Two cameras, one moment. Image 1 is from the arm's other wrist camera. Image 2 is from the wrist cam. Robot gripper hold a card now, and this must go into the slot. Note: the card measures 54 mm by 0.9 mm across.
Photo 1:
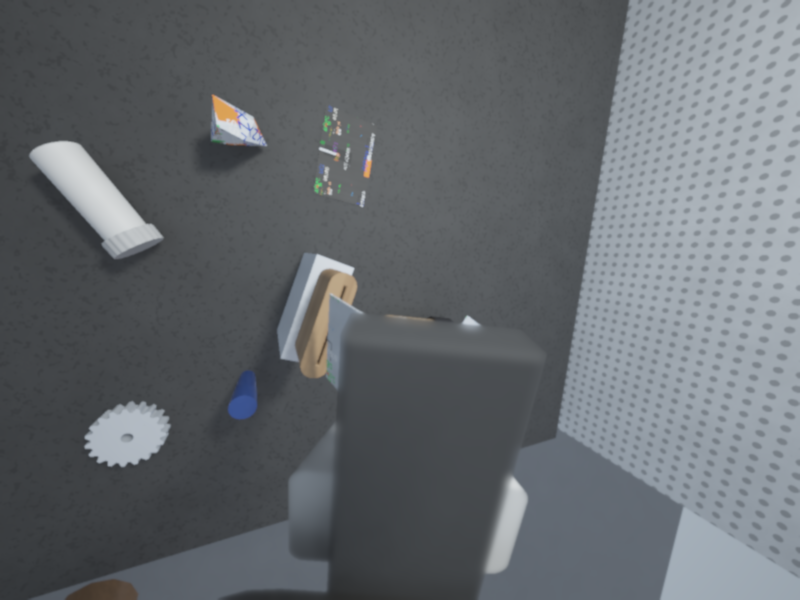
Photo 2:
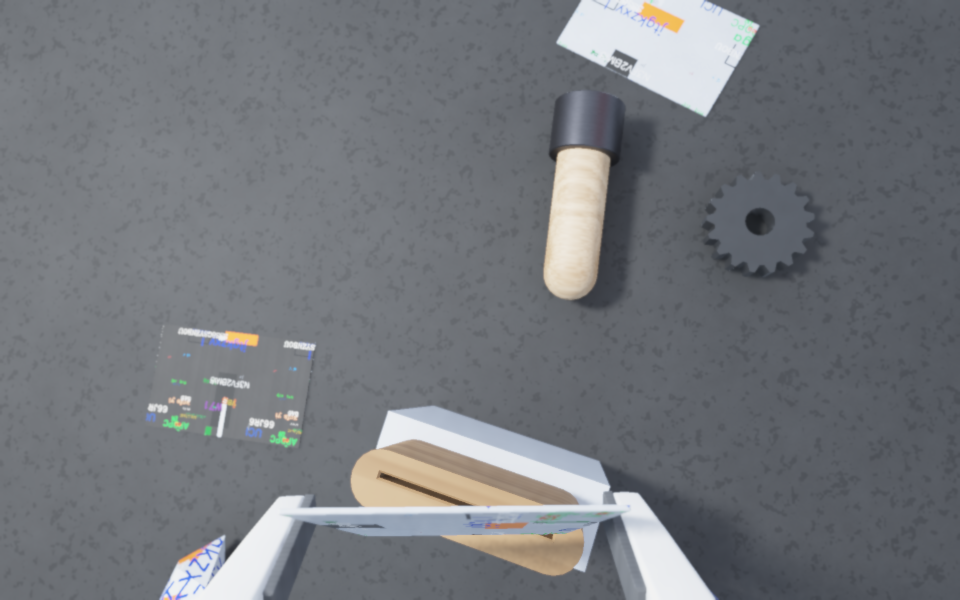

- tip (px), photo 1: (328, 336)
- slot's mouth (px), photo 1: (331, 325)
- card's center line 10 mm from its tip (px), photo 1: (335, 343)
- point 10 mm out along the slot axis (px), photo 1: (334, 329)
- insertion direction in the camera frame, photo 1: [-0.42, -0.16, 0.89]
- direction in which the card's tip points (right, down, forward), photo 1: [-0.61, -0.28, 0.74]
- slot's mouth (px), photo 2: (464, 505)
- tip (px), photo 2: (465, 533)
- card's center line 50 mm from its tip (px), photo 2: (460, 523)
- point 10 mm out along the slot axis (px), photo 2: (458, 511)
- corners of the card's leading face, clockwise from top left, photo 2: (372, 532), (559, 530), (559, 534), (372, 536)
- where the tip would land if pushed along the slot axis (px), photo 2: (473, 522)
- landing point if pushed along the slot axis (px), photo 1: (323, 330)

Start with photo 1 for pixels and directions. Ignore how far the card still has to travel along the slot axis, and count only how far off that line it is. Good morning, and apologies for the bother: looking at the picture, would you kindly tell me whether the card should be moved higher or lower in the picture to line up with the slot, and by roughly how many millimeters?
Higher, by 2.4 mm

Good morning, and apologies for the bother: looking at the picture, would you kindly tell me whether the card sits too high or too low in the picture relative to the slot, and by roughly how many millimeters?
Too low, by 2.4 mm

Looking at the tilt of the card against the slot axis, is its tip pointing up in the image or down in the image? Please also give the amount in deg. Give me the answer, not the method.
up, 8°

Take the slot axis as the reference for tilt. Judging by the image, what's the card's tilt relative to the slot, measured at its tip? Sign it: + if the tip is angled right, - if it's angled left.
-13°

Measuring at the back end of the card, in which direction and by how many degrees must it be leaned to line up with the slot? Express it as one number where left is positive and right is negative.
+13°

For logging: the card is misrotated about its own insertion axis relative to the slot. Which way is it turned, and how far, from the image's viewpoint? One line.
counterclockwise 19 degrees

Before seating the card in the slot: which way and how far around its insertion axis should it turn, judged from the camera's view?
clockwise 19°

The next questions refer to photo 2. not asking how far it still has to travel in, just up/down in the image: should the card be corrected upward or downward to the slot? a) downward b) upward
b
